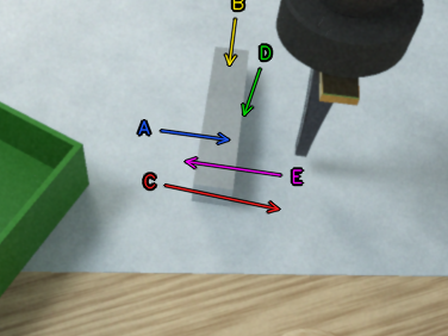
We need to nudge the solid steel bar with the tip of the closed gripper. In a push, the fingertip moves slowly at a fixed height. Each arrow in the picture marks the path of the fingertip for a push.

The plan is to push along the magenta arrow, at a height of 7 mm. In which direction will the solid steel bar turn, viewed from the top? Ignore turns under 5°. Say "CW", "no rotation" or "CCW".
CW
